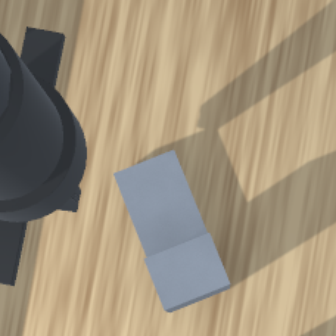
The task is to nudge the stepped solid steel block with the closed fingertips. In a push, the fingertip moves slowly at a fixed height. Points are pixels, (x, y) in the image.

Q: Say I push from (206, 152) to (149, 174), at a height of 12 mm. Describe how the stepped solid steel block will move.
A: It slides, and turns counterclockwise by about 25° (seen from above).

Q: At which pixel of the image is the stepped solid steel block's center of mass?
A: (179, 251)

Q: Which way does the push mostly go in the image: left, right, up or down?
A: left
